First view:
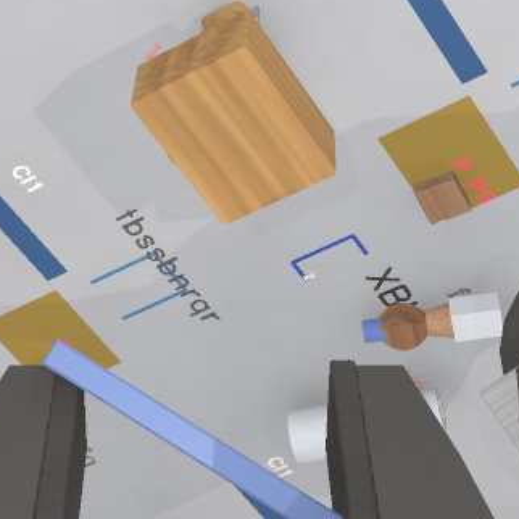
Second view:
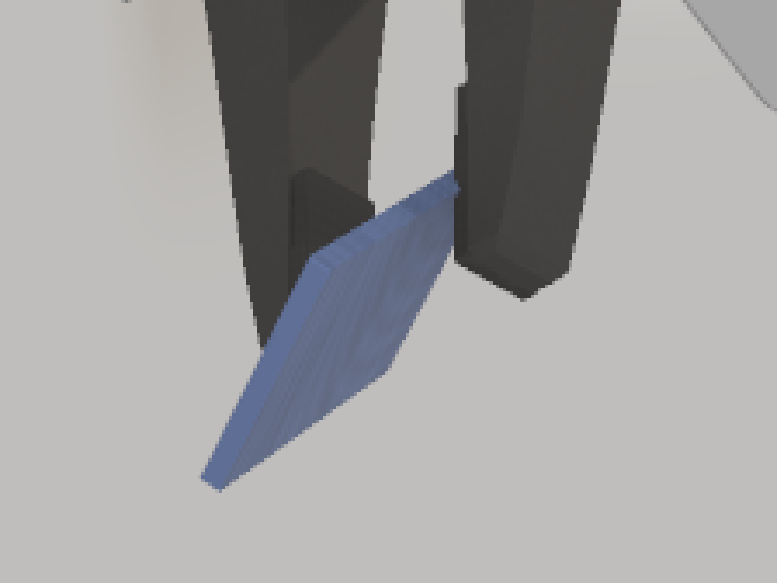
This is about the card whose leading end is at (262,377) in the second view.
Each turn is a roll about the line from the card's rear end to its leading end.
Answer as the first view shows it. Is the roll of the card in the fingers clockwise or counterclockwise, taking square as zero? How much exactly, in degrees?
Clockwise, 31 degrees
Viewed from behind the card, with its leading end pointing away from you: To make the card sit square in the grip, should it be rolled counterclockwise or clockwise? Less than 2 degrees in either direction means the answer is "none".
Counterclockwise
